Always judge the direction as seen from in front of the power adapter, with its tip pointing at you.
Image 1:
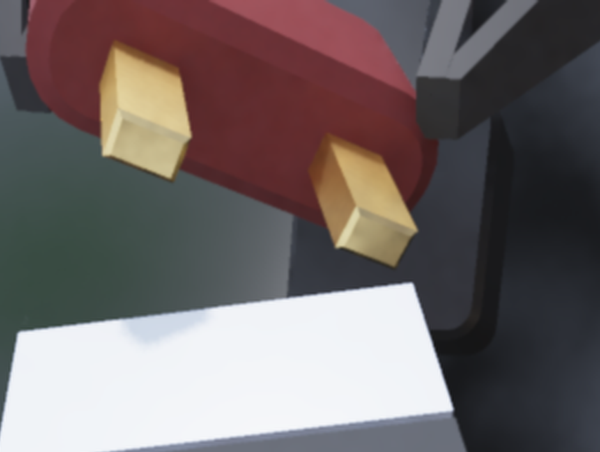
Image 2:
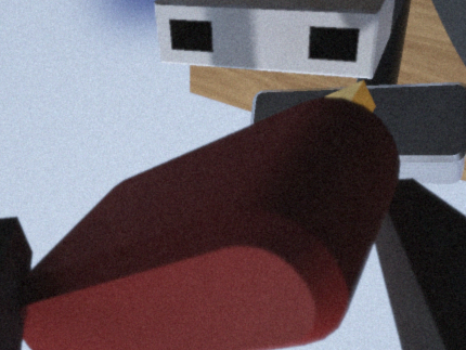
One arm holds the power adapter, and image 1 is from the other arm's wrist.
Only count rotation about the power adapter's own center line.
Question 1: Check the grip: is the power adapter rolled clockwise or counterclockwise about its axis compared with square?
Clockwise
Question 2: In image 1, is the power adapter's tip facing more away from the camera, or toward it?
Toward
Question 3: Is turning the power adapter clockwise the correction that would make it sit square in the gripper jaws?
No
